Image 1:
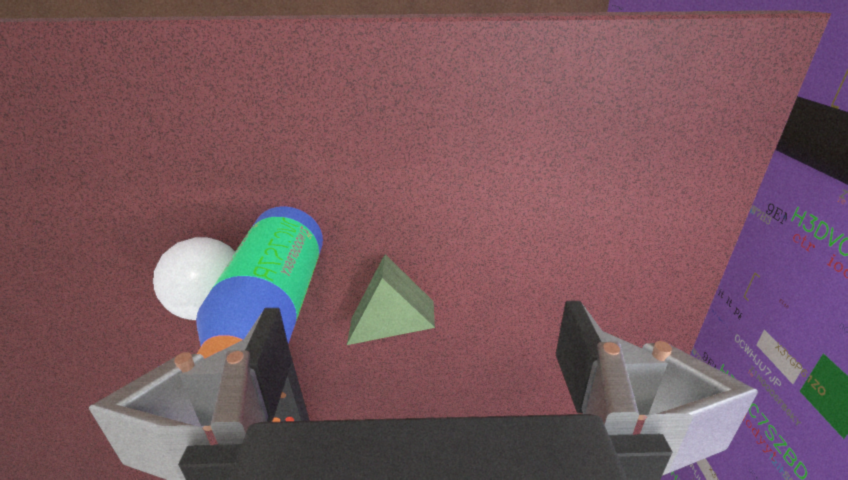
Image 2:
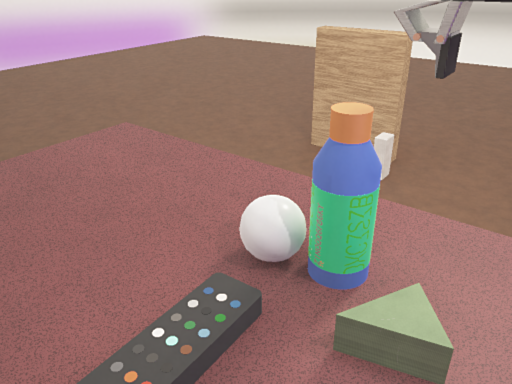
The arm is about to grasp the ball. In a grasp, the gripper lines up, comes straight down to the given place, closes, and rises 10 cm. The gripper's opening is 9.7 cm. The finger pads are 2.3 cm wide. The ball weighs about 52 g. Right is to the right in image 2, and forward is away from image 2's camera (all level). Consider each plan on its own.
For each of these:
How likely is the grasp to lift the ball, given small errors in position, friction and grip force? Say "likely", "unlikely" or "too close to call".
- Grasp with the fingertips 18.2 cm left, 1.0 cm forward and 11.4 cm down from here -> unlikely
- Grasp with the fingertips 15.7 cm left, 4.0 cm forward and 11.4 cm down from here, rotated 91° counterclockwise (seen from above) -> too close to call
